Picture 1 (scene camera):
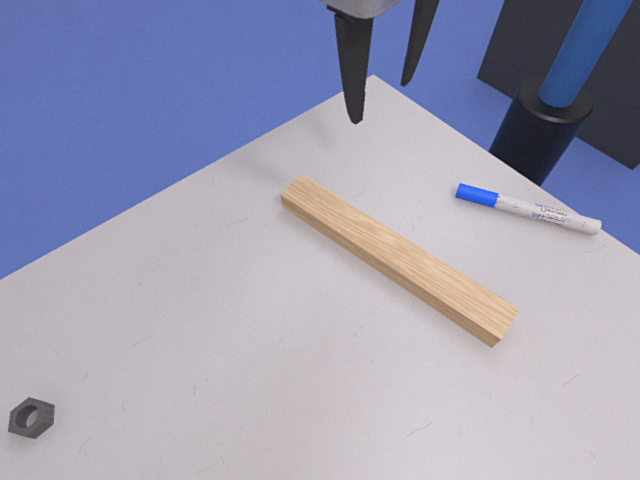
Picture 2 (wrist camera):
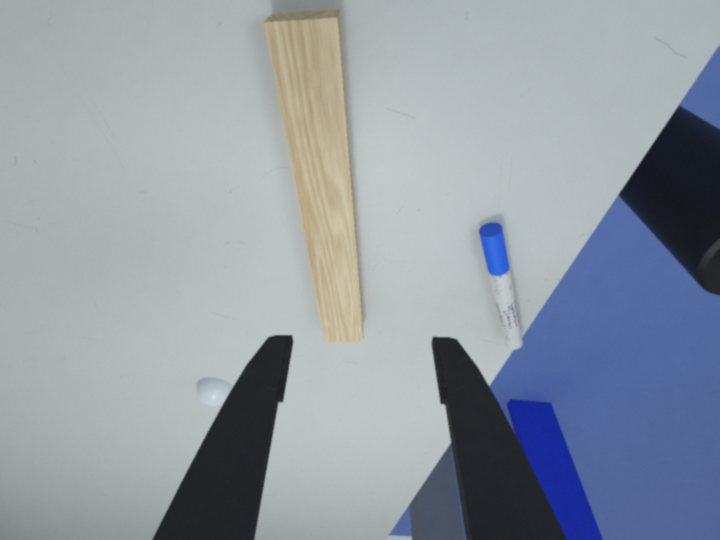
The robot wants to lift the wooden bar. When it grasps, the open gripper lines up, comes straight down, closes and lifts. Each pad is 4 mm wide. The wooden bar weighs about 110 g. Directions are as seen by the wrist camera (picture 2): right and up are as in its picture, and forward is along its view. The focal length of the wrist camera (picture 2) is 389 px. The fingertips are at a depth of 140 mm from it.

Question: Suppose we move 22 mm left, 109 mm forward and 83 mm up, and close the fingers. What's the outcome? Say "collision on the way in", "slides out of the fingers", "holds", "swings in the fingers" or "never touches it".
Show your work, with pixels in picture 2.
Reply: Open fingertips: (288, 178) and (366, 179)
Their height above the table: 12 mm
Way in: clear.
The fingers overlap it by 10 mm from their tips.
Width at the pads: 34 mm
Once gripped, the pads press on it head-on.
Weight: about 110 g
Center of mass: (330, 221), 34 mm horizontally from the middle of where it's gripped
The pads can hold that.
Answer: holds
